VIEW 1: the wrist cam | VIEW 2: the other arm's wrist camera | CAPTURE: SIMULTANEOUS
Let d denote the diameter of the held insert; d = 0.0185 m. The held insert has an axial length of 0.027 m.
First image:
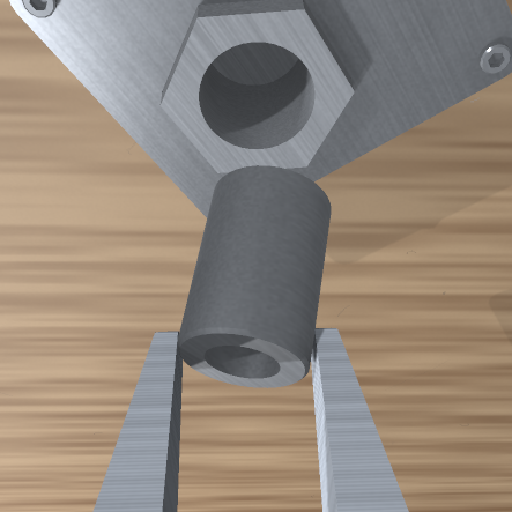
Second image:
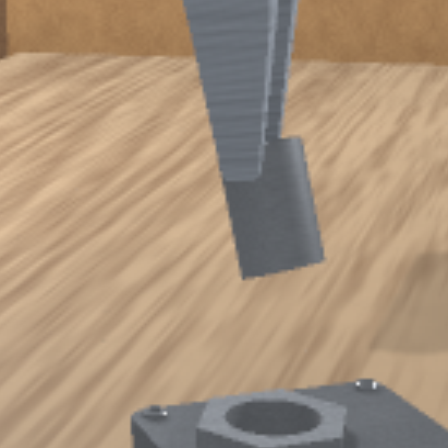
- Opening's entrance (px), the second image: (273, 417)
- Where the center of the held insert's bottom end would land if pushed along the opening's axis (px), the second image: (276, 419)
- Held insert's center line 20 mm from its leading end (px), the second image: (265, 178)
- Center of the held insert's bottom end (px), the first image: (271, 205)
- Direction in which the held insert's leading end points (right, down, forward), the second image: [0.22, 0.96, 0.18]
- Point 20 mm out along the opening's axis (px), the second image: (276, 333)

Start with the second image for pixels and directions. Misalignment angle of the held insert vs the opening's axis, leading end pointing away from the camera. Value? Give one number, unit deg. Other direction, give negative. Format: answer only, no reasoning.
-14

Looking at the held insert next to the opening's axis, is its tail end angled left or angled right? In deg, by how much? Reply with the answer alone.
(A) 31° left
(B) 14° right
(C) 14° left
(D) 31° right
C
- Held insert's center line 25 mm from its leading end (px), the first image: (244, 350)

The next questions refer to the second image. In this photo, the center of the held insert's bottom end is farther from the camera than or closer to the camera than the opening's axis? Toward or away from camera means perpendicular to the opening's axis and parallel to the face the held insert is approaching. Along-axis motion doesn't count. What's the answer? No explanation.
Closer

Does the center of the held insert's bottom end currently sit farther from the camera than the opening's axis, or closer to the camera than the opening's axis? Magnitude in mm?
Closer, 2 mm
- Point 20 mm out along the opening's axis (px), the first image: (260, 157)
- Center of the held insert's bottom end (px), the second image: (283, 270)

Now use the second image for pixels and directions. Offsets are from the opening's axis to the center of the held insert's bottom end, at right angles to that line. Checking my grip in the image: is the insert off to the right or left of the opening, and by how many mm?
Right, 1 mm
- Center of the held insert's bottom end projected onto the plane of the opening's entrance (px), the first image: (264, 93)
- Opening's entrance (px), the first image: (257, 99)

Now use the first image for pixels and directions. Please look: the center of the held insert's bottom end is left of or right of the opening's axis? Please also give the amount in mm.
Right, 1 mm

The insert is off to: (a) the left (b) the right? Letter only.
b

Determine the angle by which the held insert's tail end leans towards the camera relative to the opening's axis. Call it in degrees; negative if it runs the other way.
-15
